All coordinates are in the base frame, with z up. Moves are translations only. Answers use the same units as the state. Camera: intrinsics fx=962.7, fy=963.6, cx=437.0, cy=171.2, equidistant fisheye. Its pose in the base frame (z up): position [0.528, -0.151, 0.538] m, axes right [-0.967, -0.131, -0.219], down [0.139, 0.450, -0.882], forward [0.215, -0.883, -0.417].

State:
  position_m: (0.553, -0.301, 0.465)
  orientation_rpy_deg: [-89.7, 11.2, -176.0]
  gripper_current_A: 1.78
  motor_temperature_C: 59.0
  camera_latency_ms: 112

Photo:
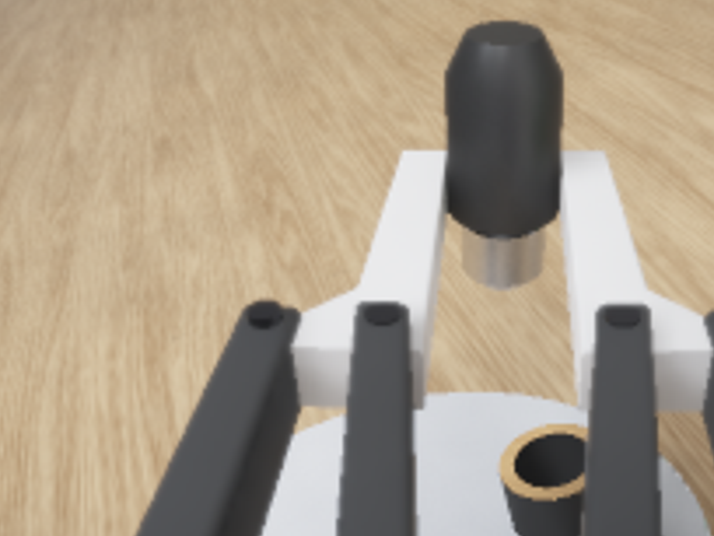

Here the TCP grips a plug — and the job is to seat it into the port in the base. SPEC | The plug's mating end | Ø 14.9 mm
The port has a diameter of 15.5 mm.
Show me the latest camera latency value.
112 ms
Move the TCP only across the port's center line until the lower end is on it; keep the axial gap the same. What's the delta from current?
(-0.004, 0.009, 0.000)
